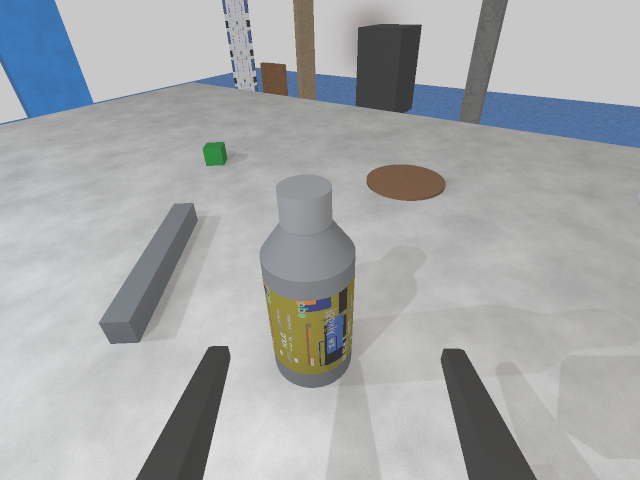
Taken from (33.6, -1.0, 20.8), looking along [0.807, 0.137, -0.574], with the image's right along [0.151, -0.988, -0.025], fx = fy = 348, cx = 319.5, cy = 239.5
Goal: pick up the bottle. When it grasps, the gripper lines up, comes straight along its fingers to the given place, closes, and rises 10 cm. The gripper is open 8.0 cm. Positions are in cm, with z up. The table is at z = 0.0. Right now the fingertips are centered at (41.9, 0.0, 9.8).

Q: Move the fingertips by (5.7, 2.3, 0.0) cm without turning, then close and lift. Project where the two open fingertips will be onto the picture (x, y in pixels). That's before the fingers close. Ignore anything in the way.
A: (226, 256) and (380, 256)

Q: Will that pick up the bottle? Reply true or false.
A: false
